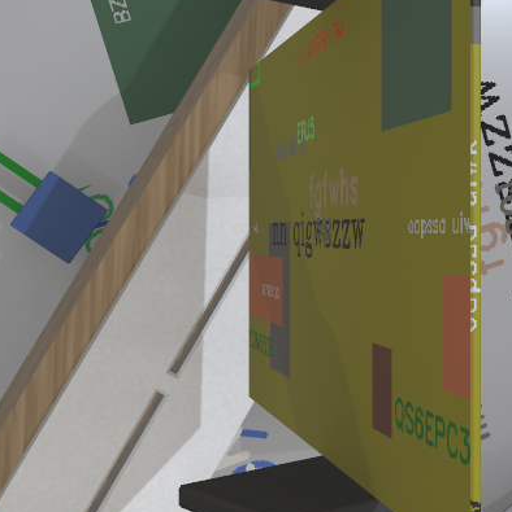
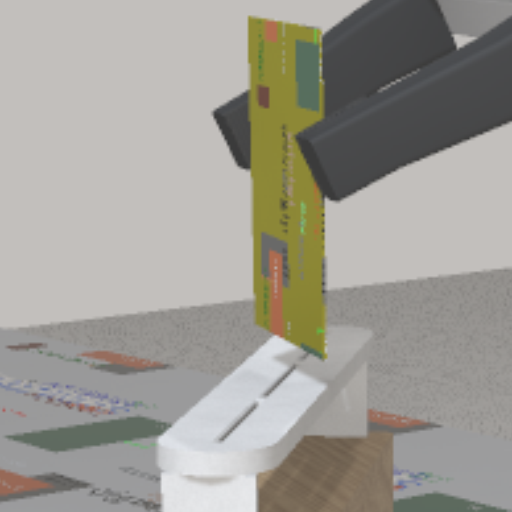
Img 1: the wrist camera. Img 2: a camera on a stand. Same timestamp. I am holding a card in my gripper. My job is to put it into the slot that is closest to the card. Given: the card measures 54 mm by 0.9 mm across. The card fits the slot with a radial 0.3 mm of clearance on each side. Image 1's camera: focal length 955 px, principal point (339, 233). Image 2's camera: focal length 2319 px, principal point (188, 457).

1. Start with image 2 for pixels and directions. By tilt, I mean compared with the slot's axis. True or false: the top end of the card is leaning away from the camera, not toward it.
False
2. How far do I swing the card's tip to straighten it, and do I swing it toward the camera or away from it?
3°, toward the camera
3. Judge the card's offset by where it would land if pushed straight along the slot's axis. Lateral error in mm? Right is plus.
2 mm
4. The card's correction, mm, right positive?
-2 mm
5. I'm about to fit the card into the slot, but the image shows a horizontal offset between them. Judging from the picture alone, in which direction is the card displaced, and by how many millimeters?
Right, 2 mm.
